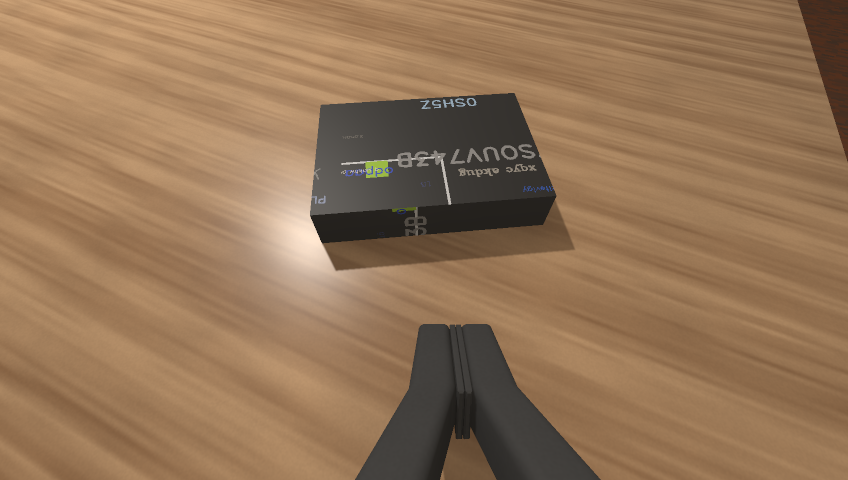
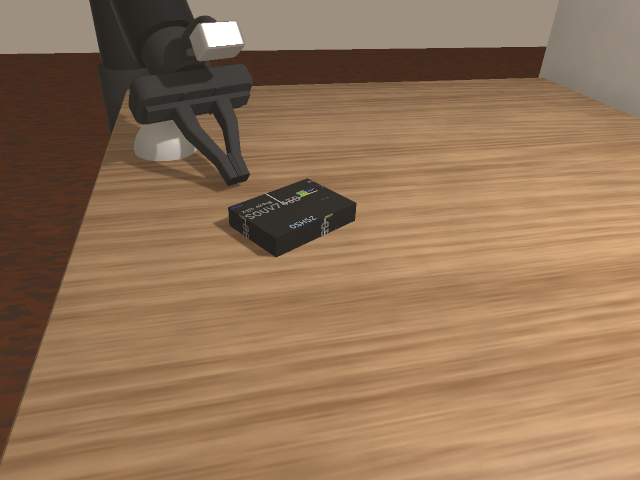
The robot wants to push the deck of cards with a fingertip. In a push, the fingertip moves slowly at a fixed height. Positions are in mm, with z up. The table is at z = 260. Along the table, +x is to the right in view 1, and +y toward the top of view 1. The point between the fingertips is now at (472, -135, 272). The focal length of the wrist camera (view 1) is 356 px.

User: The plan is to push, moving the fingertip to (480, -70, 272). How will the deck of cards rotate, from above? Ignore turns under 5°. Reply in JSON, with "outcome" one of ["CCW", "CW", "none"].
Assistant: {"outcome": "CCW"}

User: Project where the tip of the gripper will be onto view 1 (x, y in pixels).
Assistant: (468, 181)

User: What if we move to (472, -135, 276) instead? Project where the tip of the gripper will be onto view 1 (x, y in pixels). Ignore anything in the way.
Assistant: (455, 339)

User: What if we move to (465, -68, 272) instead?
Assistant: (428, 178)

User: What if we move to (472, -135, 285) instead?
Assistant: (458, 328)

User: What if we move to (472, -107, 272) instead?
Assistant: (450, 263)
